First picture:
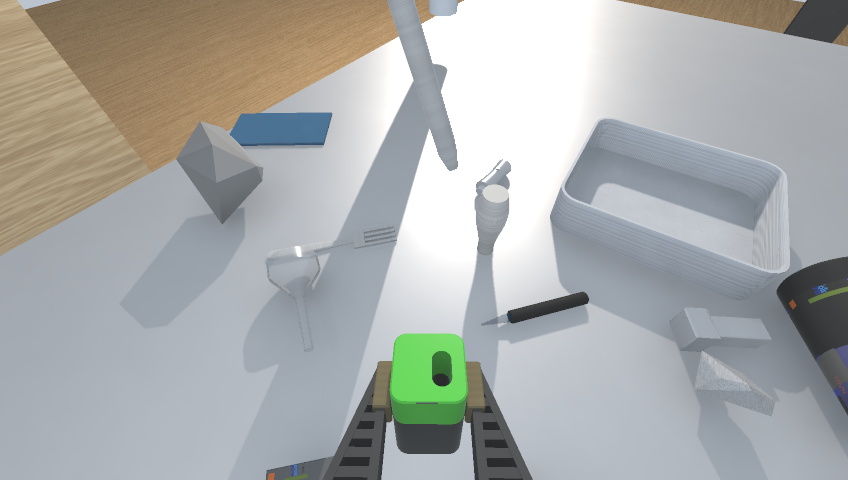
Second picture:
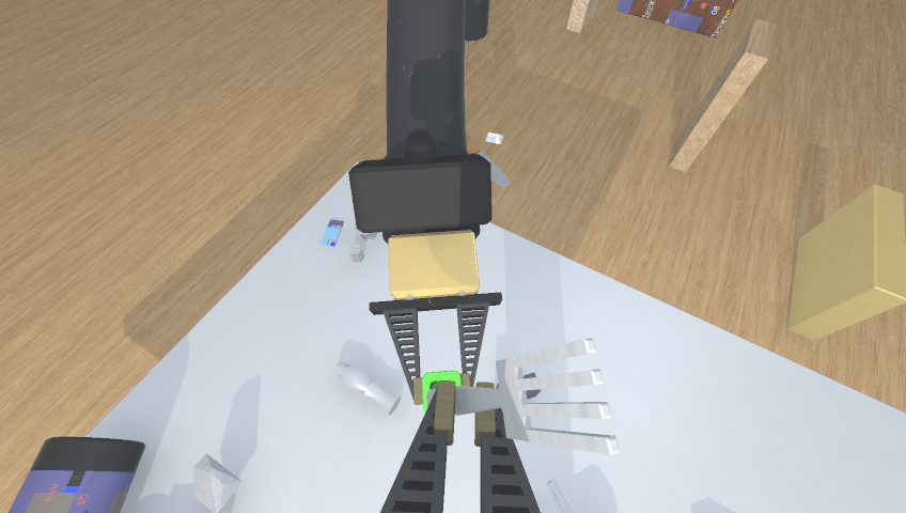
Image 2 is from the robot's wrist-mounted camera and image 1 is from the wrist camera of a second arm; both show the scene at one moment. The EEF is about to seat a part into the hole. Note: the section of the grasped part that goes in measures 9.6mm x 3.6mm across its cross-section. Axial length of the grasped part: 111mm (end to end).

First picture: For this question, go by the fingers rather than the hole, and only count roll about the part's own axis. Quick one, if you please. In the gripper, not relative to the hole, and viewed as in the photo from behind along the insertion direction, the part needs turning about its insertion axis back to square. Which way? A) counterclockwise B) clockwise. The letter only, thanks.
B
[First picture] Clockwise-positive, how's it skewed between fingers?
-9.8°
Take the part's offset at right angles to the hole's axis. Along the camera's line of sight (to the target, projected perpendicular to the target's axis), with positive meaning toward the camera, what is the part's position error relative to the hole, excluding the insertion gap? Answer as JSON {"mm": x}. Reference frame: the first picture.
{"mm": -5.0}
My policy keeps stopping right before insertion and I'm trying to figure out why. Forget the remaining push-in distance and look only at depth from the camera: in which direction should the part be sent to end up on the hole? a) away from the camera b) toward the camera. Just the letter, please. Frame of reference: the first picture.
b
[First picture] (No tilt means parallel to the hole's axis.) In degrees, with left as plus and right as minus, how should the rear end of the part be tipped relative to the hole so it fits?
-18.2°
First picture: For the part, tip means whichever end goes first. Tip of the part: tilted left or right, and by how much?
Right by 18.2°
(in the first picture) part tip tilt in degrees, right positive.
18.2
